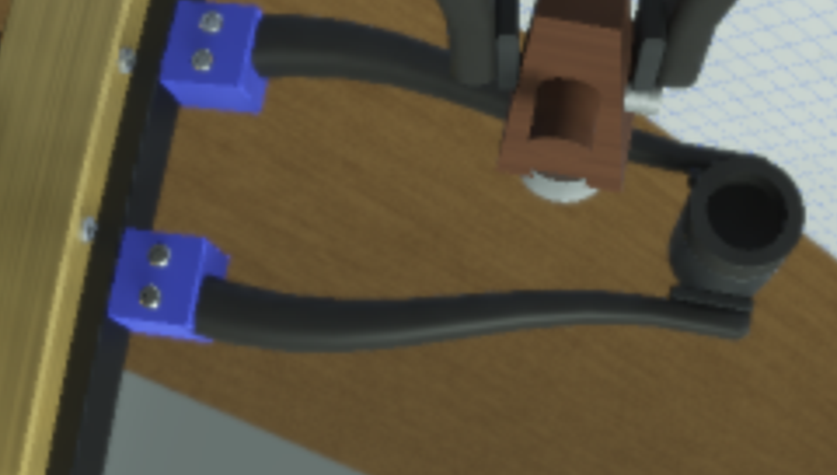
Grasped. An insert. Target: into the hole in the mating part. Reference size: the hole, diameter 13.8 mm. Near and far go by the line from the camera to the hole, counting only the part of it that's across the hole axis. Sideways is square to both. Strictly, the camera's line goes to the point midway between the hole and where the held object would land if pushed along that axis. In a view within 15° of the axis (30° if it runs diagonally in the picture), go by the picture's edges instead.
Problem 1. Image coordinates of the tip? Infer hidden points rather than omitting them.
x=564, y=155

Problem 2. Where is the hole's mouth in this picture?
x=747, y=210

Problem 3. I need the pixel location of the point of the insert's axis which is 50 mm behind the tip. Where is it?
x=581, y=6

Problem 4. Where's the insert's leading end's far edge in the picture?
x=580, y=114

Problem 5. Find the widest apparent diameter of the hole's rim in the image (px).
83 px

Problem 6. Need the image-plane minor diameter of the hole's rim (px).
77 px

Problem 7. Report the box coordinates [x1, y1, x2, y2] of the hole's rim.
[706, 171, 787, 250]

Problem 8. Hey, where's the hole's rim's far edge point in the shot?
x=760, y=174

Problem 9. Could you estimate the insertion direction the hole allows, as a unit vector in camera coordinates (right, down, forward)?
[0.03, -0.01, 1.00]

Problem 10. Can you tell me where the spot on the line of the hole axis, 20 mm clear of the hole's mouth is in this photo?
x=767, y=177

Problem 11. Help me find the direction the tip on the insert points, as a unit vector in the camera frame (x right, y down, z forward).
[0.03, -0.01, 1.00]

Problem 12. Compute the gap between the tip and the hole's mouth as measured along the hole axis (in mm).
50.7 mm

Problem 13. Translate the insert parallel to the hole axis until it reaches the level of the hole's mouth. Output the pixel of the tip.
x=553, y=246

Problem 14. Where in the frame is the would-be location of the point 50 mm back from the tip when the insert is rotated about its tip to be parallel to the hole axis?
x=581, y=6

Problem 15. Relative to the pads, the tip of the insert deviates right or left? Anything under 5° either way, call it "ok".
ok

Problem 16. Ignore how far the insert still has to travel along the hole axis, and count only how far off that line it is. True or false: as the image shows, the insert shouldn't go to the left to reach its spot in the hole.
True

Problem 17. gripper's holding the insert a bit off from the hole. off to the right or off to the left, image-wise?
to the left

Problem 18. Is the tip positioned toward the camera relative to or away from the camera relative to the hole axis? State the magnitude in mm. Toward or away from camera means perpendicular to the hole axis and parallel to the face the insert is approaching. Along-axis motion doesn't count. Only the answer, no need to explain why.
Toward, 17.9 mm

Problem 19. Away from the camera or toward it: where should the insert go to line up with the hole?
Away from it
